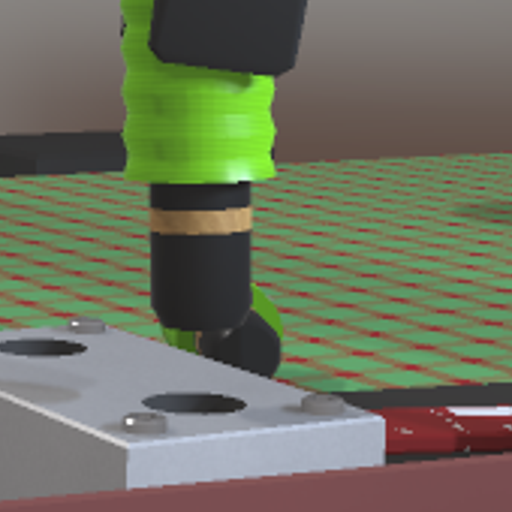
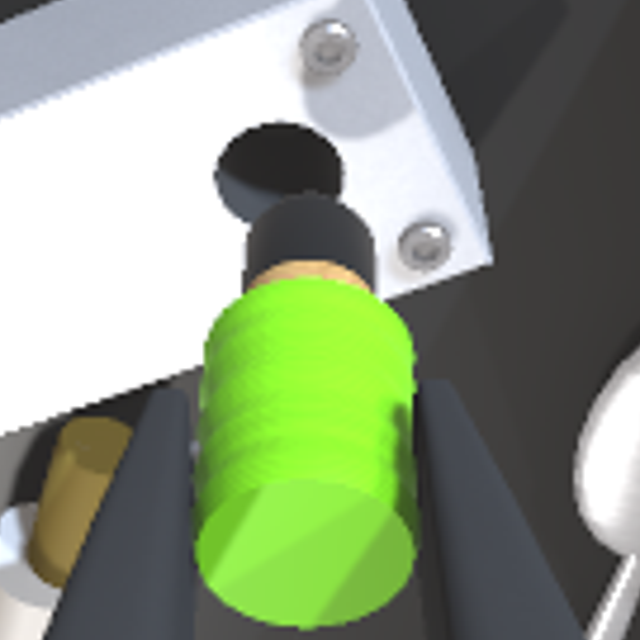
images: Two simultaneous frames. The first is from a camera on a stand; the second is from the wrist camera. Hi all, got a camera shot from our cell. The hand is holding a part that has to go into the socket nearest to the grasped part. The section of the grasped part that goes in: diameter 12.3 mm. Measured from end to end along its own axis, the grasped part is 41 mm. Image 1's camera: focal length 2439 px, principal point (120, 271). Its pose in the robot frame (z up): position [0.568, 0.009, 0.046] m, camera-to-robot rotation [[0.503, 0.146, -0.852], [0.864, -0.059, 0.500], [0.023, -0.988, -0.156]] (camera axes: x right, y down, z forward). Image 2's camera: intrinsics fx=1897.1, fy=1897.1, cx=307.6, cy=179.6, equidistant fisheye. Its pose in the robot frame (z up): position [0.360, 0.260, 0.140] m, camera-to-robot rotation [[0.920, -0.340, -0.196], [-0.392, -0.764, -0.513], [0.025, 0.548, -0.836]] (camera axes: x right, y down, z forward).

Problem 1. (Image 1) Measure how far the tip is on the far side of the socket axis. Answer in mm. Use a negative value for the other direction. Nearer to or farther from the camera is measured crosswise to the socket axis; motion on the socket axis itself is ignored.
-2.7
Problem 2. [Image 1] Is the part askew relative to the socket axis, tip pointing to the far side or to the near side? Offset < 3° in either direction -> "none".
none
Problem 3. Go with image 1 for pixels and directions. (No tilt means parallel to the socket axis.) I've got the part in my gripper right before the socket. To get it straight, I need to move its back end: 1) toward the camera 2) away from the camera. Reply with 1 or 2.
1
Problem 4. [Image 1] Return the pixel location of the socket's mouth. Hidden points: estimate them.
(194, 403)
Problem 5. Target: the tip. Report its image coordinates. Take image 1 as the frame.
(202, 324)
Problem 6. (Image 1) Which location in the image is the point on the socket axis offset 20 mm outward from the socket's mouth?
(198, 242)
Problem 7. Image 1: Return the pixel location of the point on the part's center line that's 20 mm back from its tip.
(199, 160)
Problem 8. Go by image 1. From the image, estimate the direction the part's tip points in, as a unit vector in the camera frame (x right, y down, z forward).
[0.02, 0.99, 0.13]
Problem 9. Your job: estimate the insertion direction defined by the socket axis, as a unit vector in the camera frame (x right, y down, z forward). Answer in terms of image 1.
[-0.02, 0.99, 0.16]
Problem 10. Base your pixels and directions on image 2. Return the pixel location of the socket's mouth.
(279, 177)
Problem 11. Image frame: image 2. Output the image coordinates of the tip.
(310, 234)
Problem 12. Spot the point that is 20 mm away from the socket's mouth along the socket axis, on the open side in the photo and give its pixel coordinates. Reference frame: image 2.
(282, 298)
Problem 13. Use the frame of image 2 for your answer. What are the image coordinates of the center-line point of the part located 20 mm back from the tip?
(308, 375)
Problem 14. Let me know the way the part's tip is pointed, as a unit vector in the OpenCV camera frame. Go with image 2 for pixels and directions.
[0.01, -0.58, 0.81]
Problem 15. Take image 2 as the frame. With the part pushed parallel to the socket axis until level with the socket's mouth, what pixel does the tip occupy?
(307, 175)
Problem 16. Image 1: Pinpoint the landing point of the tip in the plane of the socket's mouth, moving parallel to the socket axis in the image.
(199, 408)
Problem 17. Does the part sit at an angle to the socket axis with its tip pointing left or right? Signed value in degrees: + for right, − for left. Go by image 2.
2.0
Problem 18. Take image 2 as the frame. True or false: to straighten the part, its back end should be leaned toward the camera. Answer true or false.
true
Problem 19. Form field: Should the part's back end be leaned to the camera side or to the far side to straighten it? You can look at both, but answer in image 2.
The back end should be leaned 2.2° to the camera side.
